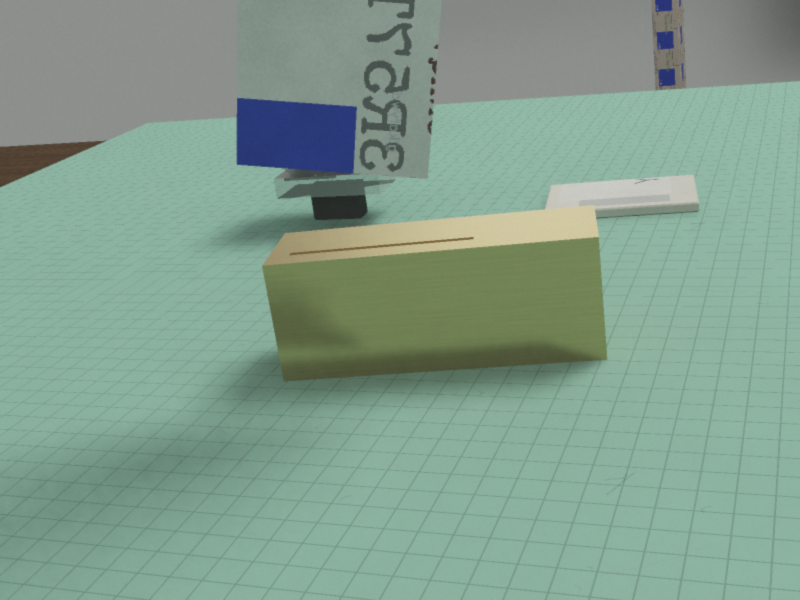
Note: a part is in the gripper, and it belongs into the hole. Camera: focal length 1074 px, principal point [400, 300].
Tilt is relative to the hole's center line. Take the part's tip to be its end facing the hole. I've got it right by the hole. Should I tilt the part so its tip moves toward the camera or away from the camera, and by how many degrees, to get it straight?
Tip toward the camera, 2.5°
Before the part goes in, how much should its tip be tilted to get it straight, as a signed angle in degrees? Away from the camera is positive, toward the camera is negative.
-2.5°
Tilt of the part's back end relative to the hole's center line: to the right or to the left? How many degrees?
Right, 11.2°
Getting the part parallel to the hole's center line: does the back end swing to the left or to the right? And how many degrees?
Left, 11.2°
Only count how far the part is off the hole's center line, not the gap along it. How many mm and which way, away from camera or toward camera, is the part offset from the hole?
6.3 mm toward the camera.
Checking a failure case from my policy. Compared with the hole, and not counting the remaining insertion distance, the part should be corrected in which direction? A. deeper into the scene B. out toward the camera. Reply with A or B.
A
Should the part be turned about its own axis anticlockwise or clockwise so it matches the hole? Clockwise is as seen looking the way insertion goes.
Clockwise
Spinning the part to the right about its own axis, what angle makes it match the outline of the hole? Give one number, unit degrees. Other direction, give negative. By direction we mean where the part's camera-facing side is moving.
-5.0
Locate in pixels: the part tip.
[332, 171]
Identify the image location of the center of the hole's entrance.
[380, 246]
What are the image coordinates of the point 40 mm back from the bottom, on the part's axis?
[338, 26]
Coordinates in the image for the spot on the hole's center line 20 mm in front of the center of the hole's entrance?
[370, 180]
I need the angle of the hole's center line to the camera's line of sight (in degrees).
72.3°
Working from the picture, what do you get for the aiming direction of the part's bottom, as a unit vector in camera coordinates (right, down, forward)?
[-0.07, 0.92, 0.38]
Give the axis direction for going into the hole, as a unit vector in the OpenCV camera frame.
[0.13, 0.93, 0.35]
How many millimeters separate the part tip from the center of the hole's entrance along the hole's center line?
25.9 mm
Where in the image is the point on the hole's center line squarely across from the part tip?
[368, 161]
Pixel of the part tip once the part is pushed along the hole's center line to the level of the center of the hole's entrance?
[345, 258]
